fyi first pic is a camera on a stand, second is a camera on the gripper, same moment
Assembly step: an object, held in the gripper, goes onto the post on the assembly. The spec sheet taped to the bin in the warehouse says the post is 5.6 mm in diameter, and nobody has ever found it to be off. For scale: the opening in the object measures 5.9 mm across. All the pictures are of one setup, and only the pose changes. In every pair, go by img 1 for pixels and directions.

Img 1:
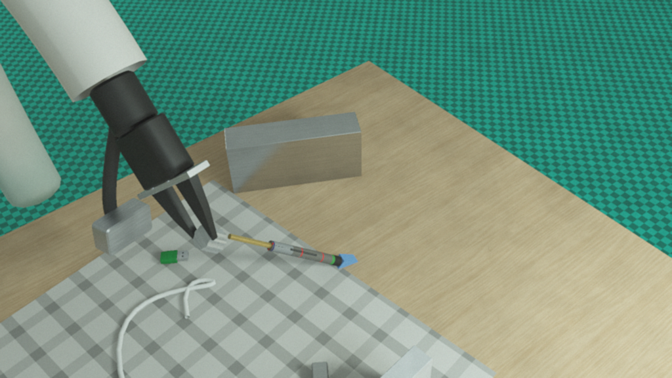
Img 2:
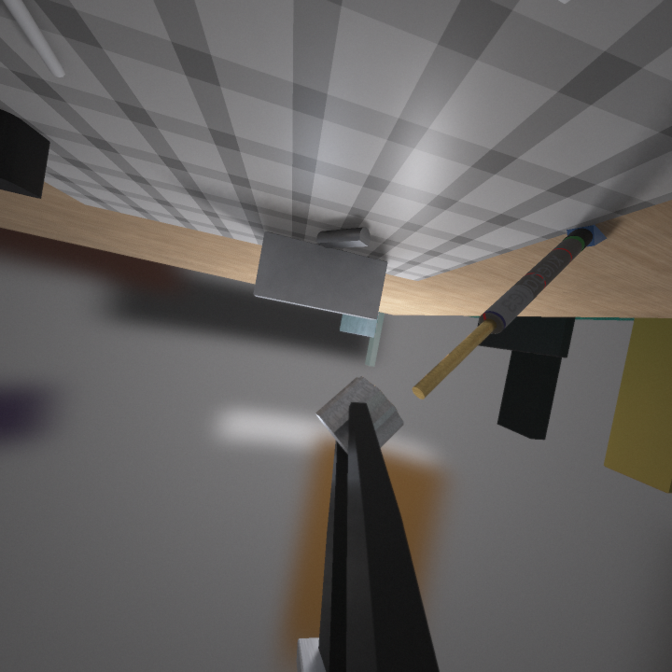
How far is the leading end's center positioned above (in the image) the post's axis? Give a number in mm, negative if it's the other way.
-7.1
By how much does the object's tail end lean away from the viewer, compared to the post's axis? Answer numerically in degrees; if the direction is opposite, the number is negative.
-8
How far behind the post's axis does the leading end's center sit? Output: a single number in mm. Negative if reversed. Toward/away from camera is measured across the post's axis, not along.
-2.4
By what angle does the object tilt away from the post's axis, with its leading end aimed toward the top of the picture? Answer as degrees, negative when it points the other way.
-2
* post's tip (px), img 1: [229, 236]

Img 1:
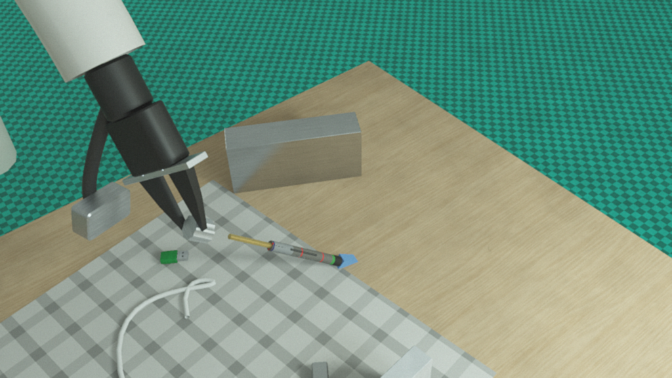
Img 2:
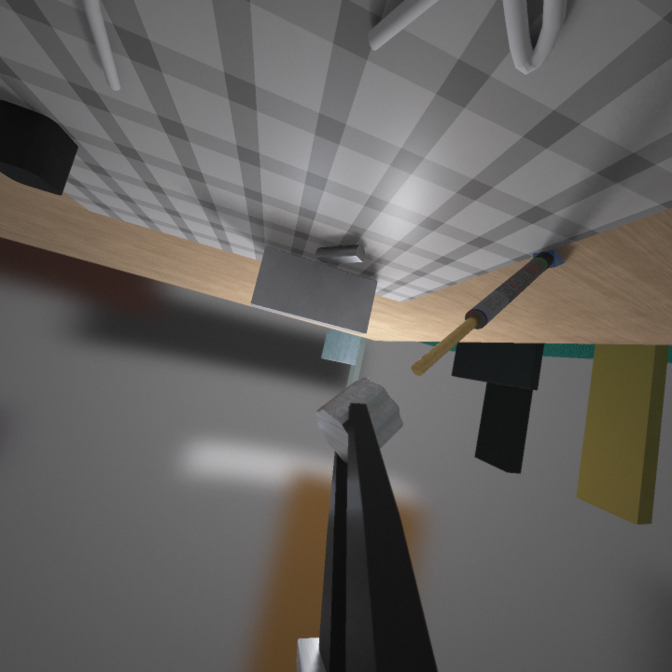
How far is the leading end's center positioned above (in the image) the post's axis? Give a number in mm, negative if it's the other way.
0.0
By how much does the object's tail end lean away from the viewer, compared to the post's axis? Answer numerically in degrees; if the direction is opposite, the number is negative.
0
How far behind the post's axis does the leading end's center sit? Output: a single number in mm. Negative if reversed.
0.0
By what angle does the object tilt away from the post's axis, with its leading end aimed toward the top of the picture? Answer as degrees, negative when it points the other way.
0
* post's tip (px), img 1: [229, 236]

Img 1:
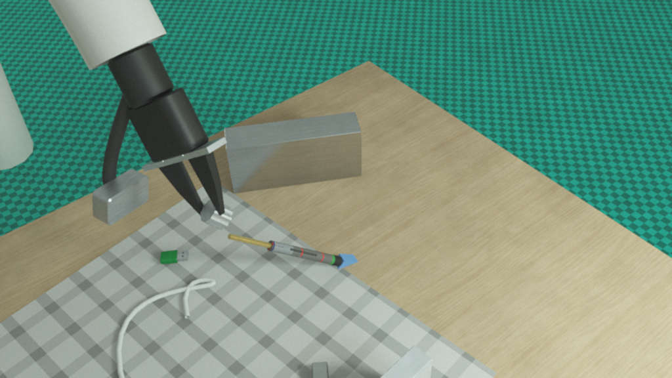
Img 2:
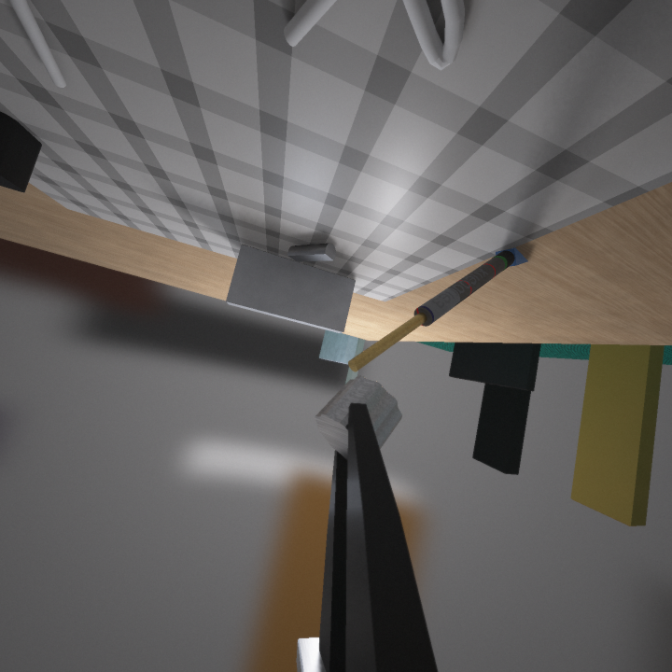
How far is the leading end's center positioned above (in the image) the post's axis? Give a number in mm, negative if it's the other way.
16.1
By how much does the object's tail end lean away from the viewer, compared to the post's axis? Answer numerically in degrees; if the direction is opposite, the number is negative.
2
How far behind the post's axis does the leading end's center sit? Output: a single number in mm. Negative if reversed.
6.9
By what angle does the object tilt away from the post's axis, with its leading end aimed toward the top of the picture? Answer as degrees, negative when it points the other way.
-9
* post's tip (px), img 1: [229, 236]
